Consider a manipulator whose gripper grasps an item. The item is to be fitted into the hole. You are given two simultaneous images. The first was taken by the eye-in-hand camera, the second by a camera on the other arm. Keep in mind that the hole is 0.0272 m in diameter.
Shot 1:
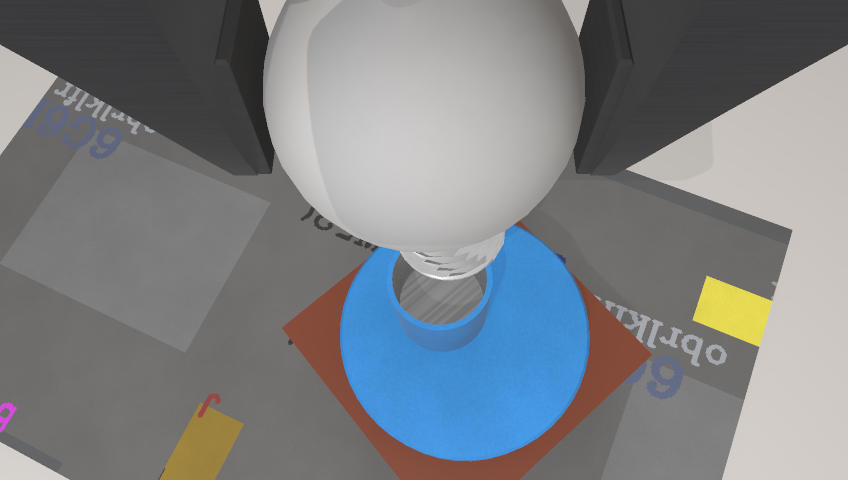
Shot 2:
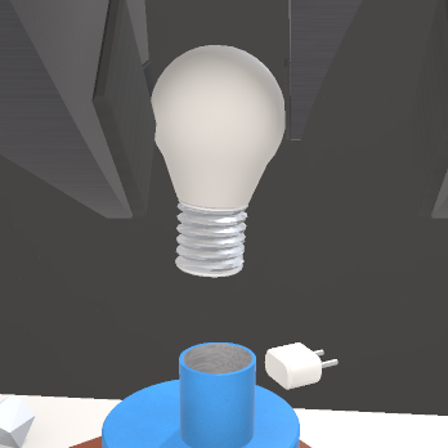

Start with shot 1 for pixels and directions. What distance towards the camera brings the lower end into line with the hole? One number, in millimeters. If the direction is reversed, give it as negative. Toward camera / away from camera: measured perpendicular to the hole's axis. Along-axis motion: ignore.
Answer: +0.1

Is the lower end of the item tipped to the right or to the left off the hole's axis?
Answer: Right

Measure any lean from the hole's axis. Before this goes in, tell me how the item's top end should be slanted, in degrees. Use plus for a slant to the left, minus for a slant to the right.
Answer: -3°
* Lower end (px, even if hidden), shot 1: (449, 229)
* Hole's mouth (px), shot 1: (439, 278)
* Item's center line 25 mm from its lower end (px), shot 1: (440, 182)
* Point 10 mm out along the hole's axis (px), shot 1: (438, 267)
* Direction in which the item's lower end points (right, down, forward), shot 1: [0.11, 0.35, 0.93]
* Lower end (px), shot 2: (209, 266)
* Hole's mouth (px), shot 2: (217, 358)
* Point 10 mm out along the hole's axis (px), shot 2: (217, 334)
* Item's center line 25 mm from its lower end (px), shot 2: (213, 201)
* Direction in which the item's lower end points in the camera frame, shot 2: [-0.09, 0.93, 0.34]
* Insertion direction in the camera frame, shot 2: [-0.04, 0.94, 0.33]
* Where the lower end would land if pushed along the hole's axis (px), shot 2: (209, 358)
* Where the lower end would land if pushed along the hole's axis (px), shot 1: (451, 276)

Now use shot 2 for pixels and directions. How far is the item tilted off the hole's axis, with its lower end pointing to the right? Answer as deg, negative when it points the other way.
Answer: -3

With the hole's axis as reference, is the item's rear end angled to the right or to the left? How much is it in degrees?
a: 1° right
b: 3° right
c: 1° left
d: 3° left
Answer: b
